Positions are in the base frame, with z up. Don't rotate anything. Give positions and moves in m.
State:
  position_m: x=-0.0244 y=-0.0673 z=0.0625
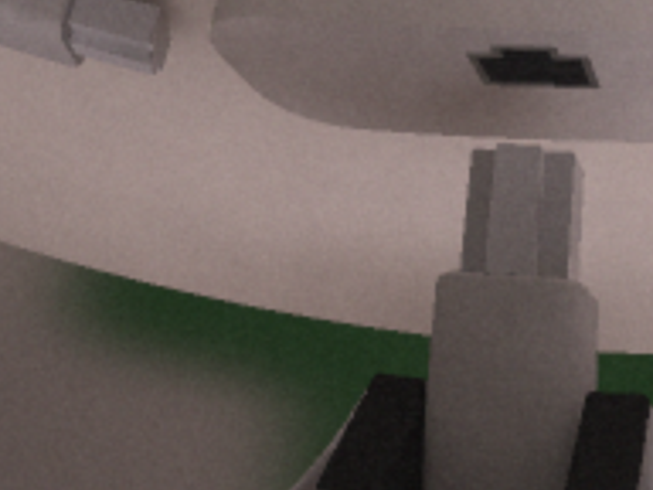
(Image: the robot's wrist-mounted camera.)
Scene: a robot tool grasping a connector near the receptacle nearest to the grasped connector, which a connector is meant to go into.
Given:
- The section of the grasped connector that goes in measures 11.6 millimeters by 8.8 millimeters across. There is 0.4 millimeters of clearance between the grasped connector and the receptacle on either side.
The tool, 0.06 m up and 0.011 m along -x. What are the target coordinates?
x=-0.0354 y=-0.0673 z=0.1225
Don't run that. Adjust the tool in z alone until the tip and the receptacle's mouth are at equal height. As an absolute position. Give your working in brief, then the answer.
Now at x=-0.0244 y=-0.0673 z=0.0625
Move by x=0.0000 y=0.0000 z=-0.0110
x: -0.0244 + 0.0000 = -0.0244
y: -0.0673 + 0.0000 = -0.0673
z: 0.0625 - 0.0110 = 0.0515
So: x=-0.0244 y=-0.0673 z=0.0515
